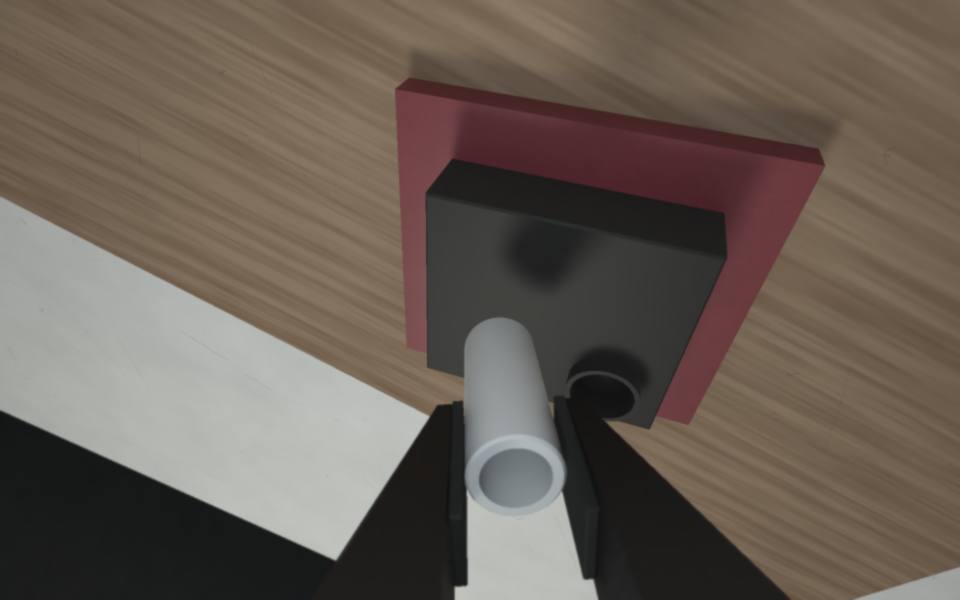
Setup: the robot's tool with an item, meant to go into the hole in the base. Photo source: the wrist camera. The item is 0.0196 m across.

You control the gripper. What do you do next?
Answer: Swing the item's tail end 16 degrees to the left and 21 degrees further from the camera, pivoting on its tip. Shift the item 33 mm to the right and 23 mm further from the camera. Then slide it straight in.
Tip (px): (499, 348)
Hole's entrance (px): (601, 397)
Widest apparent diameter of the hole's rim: 66 px
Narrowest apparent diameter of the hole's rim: 42 px
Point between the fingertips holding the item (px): (509, 427)
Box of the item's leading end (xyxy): [464, 317, 533, 378]
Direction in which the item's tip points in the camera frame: [-0.03, -0.38, 0.93]
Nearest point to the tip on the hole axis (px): (595, 430)
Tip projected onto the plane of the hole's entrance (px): (511, 318)
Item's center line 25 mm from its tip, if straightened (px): (472, 417)
